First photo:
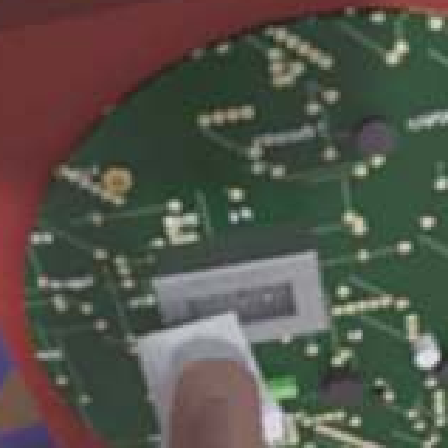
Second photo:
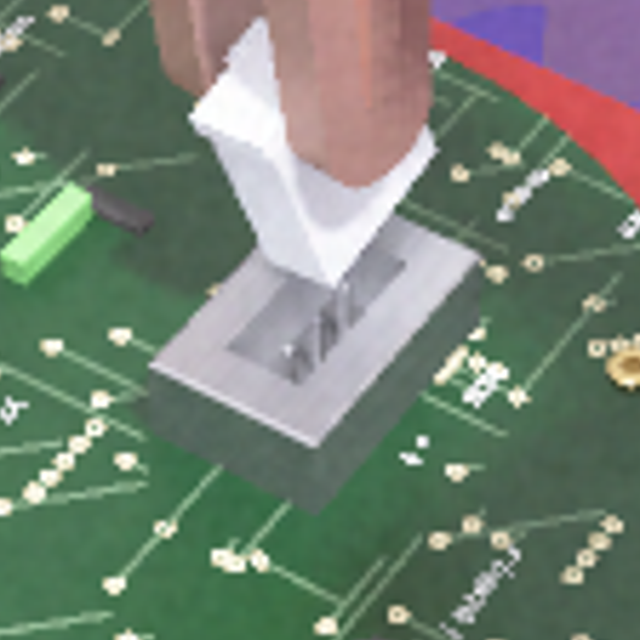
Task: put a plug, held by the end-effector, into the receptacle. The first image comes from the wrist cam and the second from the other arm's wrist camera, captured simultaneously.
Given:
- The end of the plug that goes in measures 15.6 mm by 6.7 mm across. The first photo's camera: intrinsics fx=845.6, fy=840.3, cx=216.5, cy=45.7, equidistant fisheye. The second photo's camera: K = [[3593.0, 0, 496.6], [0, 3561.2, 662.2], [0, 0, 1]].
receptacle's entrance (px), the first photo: (242, 308)
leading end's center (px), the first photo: (187, 338)
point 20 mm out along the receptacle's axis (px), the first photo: (249, 401)
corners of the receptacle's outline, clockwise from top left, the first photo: (186, 299), (291, 281), (298, 315), (196, 333)
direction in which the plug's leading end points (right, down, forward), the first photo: [-0.27, -0.47, 0.84]
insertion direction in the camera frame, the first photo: [-0.03, -0.40, 0.92]
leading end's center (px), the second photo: (354, 207)
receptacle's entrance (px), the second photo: (317, 305)
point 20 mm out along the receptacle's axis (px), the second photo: (312, 134)
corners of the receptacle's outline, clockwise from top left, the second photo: (334, 228), (408, 263), (299, 386), (223, 349)
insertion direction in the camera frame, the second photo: [-0.02, 0.59, 0.80]
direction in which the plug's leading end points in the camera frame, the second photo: [0.22, 0.49, 0.84]
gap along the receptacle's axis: 2.3 mm
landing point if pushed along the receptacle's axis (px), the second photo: (354, 226)
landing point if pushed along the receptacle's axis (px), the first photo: (187, 328)

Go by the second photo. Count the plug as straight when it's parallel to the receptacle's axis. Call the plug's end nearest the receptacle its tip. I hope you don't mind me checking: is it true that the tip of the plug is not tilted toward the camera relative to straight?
Yes

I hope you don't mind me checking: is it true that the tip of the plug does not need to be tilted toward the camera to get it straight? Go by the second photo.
No

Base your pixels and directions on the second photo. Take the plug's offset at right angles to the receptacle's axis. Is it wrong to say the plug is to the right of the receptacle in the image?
No

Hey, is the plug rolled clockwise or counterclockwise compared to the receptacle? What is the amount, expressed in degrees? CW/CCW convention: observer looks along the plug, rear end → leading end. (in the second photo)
3° clockwise

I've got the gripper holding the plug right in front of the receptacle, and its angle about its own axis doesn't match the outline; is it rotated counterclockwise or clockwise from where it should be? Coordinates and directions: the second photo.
It's rotated 3° clockwise from where it should be.

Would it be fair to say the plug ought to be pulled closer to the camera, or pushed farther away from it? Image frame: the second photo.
pulled

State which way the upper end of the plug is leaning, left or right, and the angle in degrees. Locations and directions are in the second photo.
Left, 14 degrees

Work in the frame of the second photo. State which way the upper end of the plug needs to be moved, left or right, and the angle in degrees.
Right, 14 degrees

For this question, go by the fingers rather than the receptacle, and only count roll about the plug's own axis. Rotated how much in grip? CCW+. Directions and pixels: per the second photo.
+8°

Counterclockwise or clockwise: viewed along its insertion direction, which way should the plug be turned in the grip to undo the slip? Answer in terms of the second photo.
It should be turned clockwise in the grip.

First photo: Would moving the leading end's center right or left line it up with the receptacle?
right

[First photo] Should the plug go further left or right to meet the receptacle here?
right
